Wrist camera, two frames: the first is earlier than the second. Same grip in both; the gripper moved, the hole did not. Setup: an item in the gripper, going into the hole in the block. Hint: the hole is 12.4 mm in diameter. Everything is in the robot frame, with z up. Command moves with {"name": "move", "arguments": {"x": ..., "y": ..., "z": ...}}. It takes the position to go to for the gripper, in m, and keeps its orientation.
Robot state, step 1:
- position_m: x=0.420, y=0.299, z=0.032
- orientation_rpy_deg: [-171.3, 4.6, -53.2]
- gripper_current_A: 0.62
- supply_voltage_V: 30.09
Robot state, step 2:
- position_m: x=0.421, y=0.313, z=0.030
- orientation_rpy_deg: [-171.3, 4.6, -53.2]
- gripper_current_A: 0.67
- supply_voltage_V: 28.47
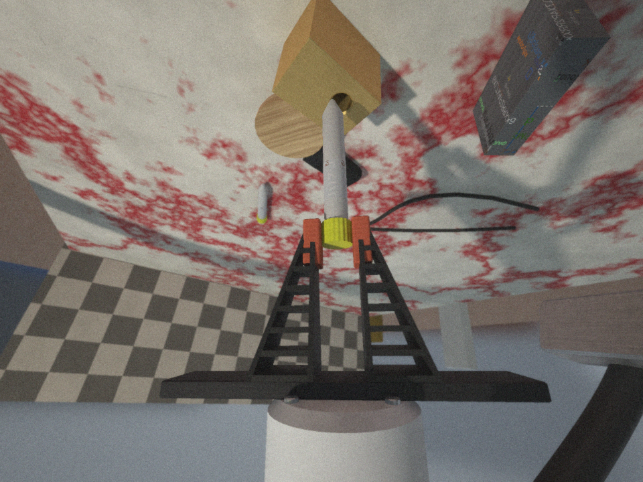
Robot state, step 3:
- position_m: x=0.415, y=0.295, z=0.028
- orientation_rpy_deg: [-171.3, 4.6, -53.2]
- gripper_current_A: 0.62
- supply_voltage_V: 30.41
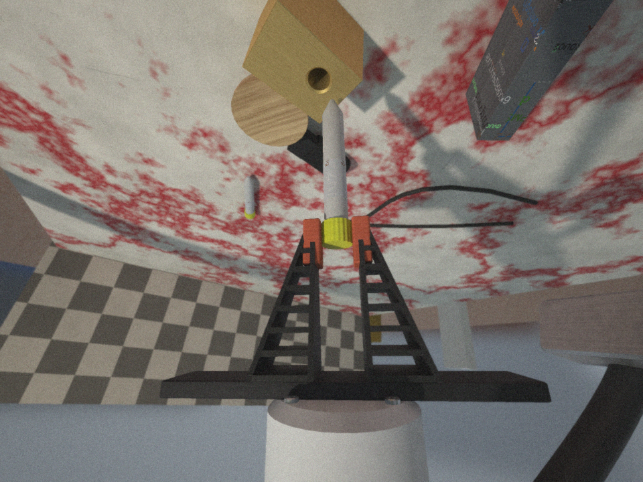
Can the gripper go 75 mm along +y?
{"name": "move", "arguments": {"x": 0.415, "y": 0.370, "z": 0.028}}

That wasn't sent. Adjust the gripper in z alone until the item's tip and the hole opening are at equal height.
{"name": "move", "arguments": {"x": 0.415, "y": 0.295, "z": 0.022}}

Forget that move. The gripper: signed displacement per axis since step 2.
x=-0.006, y=-0.018, z=-0.002
